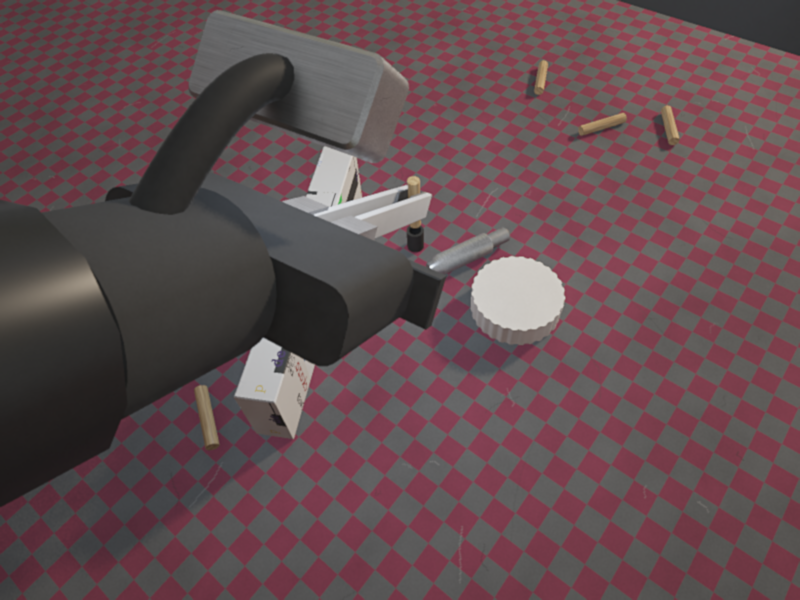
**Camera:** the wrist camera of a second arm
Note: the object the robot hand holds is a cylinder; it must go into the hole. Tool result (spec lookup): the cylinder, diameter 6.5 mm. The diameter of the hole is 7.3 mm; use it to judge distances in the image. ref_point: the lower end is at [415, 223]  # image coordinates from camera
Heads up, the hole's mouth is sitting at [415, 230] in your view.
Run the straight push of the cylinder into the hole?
Yes. It's lined up and straight, so push it straight in.
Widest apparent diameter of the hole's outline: 13 px
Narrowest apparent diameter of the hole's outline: 9 px
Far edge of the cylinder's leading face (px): [414, 219]
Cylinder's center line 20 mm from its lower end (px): [414, 198]
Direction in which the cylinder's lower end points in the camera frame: [0.05, 0.58, 0.82]
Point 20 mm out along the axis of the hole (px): [414, 205]
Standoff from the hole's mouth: 5.5 mm
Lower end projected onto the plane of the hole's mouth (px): [415, 230]
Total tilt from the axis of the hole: 0°
